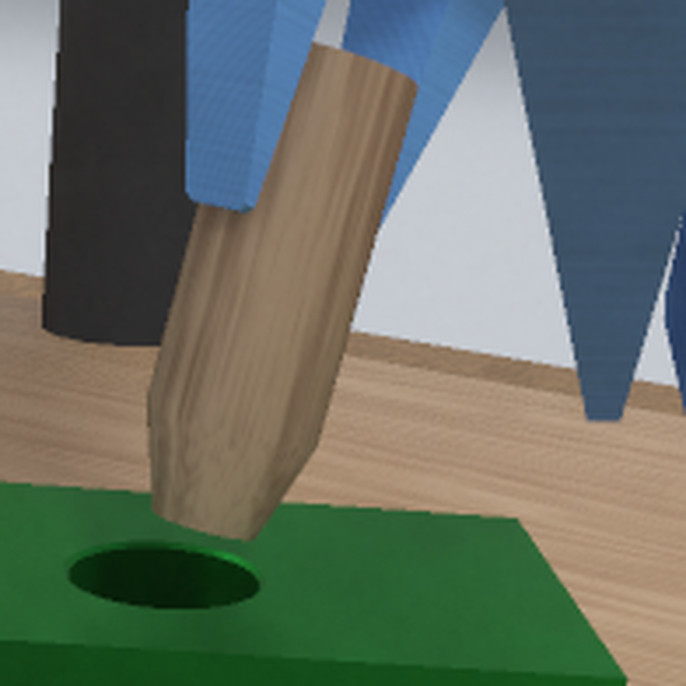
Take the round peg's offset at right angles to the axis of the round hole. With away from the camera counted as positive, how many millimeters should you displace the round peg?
4.8 mm

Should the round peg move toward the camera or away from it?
away

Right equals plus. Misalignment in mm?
5.6 mm

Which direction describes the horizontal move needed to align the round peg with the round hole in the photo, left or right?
Left

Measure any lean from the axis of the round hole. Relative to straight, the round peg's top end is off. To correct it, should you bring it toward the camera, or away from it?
toward

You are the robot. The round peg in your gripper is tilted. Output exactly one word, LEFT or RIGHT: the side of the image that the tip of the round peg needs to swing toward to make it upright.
RIGHT

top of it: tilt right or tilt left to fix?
left
